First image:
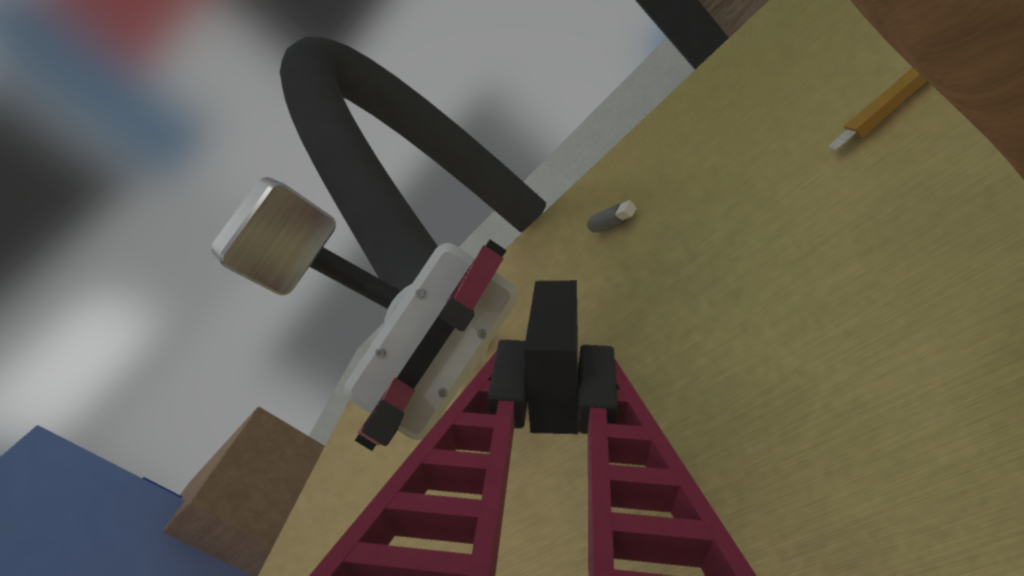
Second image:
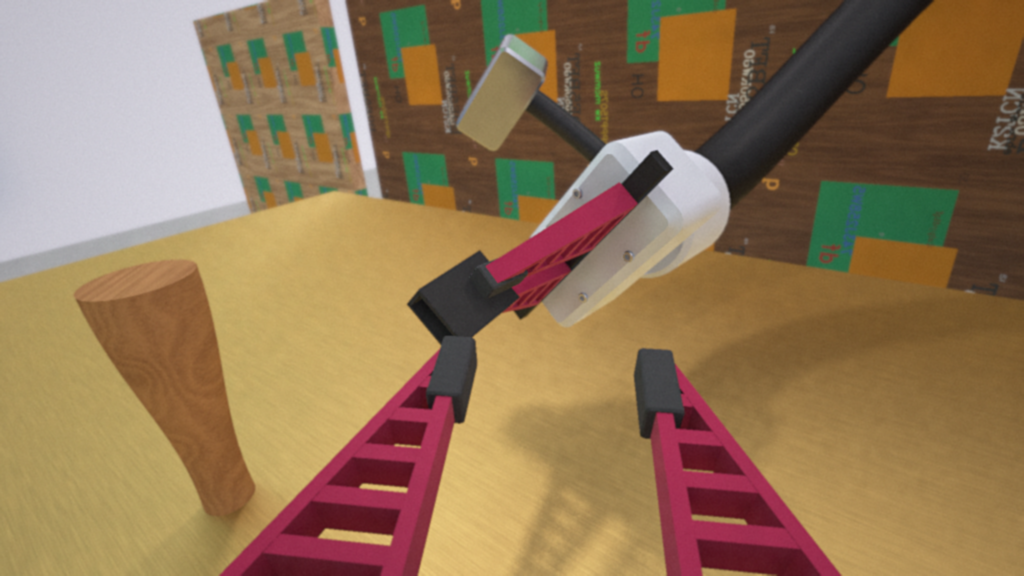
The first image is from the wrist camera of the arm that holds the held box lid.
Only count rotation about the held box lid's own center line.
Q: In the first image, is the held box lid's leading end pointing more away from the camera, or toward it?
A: Away

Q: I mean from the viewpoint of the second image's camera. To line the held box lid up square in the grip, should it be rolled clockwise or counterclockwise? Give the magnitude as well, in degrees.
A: Counterclockwise, 4°
